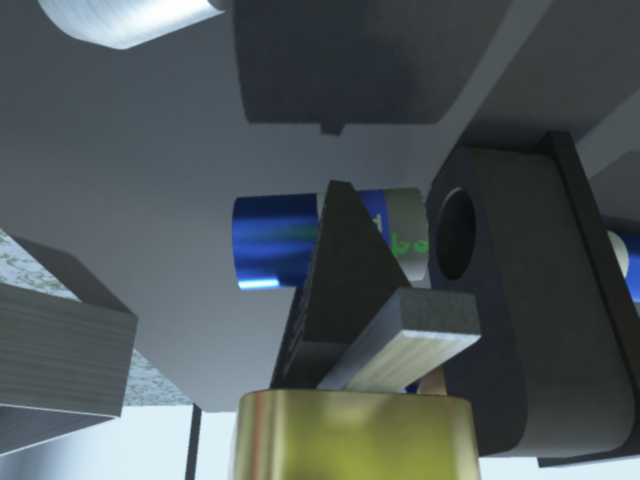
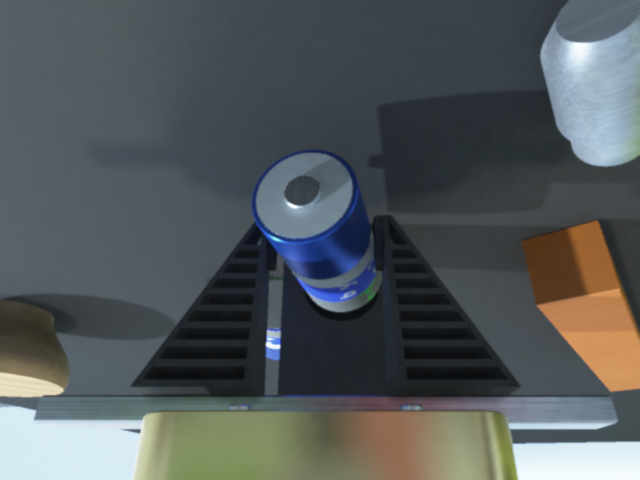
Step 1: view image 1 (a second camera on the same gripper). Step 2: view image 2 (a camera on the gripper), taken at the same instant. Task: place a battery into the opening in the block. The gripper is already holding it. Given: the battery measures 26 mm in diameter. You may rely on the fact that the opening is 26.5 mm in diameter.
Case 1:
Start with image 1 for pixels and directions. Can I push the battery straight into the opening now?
No. Swing the battery's rear end 7.3° up in the image and 8.1° closer to the camera, pivoting on its tip. Shift the battery 1 mm farther from the camera. Then push it straight in.
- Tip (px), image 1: (418, 233)
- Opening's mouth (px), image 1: (453, 234)
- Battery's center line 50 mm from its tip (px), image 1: (240, 243)
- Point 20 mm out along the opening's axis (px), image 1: (386, 229)
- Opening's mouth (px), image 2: (341, 285)
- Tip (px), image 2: (343, 274)
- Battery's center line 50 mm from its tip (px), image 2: (303, 193)
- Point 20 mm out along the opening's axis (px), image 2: (341, 259)
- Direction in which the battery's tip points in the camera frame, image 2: [0.22, 0.44, 0.87]
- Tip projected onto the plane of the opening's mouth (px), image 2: (343, 287)
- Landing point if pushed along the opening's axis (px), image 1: (454, 236)
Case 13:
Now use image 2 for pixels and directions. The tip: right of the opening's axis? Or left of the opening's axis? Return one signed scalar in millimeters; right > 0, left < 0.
1
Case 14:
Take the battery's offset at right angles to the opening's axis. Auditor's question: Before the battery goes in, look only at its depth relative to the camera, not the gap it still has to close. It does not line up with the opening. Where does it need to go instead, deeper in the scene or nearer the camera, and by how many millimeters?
Deeper in the scene, 1 mm
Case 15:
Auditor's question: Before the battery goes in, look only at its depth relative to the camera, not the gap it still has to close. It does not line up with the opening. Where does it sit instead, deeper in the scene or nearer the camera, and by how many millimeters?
Nearer the camera, 1 mm
